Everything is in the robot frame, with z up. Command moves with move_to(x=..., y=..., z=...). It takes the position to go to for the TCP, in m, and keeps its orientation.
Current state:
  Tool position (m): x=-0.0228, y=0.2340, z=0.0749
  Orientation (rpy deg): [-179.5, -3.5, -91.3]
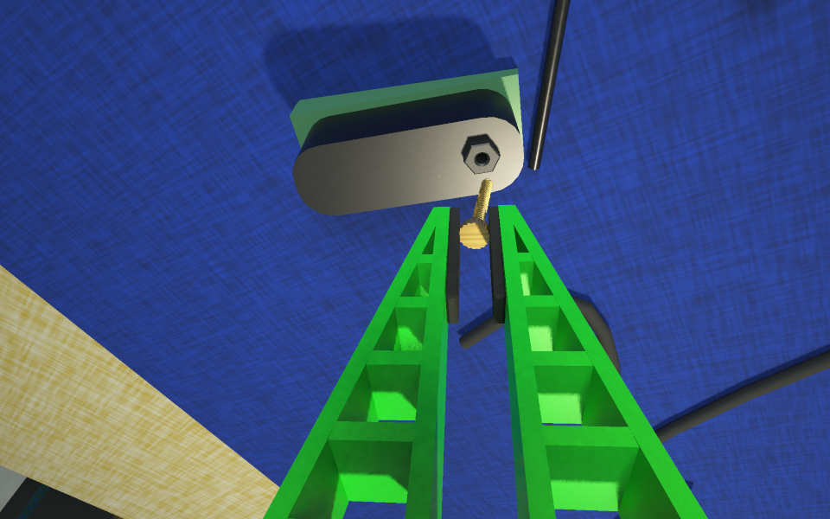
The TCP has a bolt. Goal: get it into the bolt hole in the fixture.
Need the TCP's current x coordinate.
-0.0228
